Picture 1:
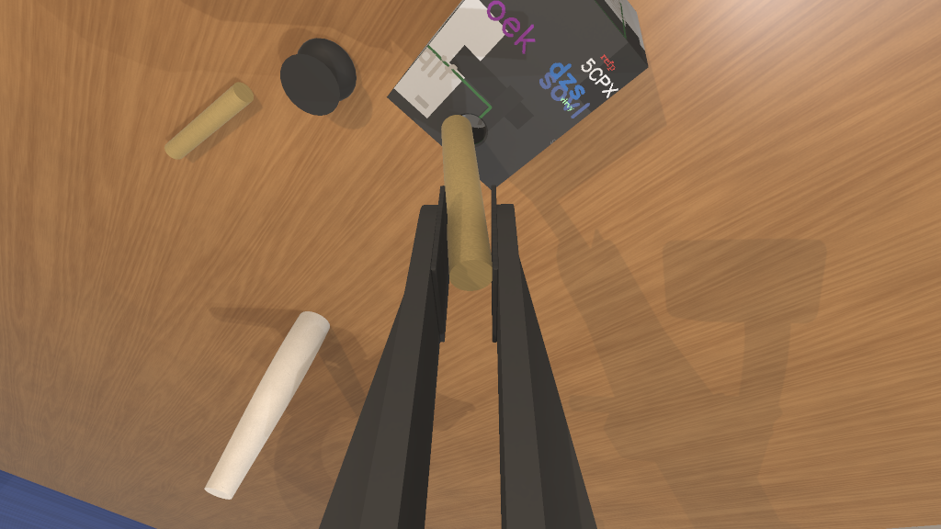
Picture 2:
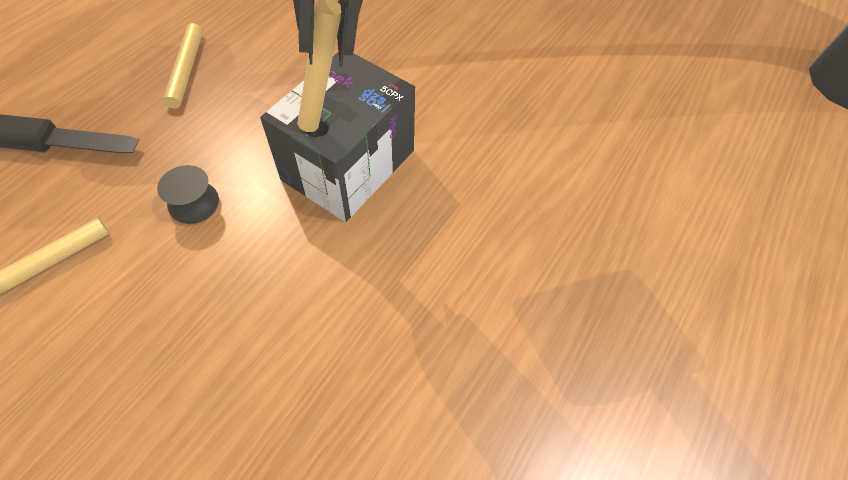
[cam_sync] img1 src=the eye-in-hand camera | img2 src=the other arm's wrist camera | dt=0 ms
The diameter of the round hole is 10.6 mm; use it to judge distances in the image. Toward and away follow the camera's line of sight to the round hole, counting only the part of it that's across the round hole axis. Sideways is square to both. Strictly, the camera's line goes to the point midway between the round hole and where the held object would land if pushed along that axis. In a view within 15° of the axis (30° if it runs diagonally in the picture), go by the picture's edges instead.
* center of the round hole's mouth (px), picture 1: [469, 130]
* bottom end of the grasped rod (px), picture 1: [456, 129]
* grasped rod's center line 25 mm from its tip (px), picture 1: [461, 172]
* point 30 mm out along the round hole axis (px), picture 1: [448, 183]
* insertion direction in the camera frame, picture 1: [0.20, -0.68, 0.70]
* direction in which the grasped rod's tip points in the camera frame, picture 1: [-0.06, -0.70, 0.71]
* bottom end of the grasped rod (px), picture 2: [308, 124]
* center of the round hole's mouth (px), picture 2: [317, 127]
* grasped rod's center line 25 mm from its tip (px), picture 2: [315, 85]
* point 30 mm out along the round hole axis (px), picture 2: [307, 79]
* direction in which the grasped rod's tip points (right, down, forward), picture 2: [-0.30, 0.52, 0.80]
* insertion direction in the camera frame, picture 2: [-0.04, 0.52, 0.86]
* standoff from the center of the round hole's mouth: 1.6 mm
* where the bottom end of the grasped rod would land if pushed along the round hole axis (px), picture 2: [308, 126]
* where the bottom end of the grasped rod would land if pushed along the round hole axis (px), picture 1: [457, 126]
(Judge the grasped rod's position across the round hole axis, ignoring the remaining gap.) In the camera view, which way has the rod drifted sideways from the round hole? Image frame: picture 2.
To the left
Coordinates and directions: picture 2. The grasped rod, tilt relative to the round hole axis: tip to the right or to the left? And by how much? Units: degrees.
left, 15°
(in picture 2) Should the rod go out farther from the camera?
No
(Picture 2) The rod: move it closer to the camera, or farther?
Closer
